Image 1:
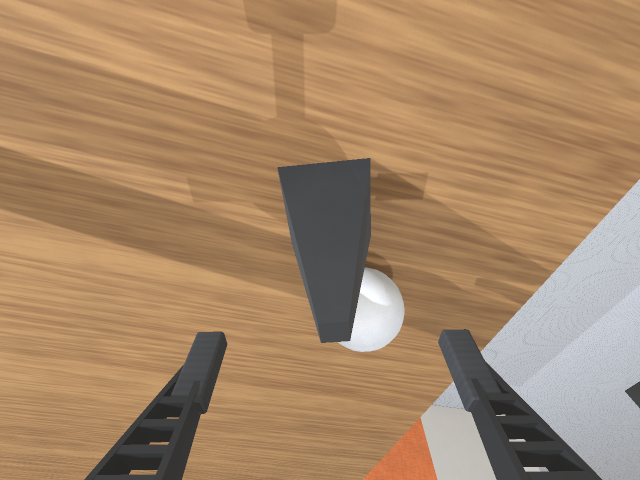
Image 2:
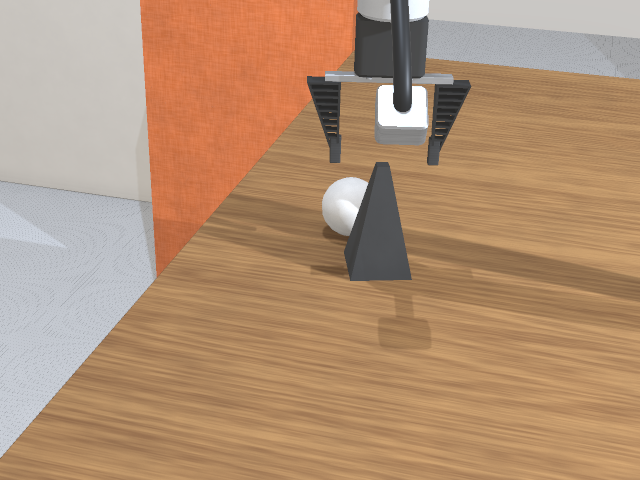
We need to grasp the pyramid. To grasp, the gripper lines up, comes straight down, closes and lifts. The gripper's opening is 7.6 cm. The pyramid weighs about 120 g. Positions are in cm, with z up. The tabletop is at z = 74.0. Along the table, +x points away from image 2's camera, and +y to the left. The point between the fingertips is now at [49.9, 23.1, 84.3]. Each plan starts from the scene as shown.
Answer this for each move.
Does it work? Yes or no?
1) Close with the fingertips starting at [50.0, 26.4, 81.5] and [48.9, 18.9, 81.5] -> Yes
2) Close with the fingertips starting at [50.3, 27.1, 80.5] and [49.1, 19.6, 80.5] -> Yes
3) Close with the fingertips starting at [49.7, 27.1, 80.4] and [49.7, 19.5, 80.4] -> Yes
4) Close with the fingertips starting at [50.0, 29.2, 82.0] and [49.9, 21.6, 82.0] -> Yes
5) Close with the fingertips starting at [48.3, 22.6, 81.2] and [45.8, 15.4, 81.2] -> No
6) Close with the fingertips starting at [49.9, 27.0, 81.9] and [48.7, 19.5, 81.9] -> Yes
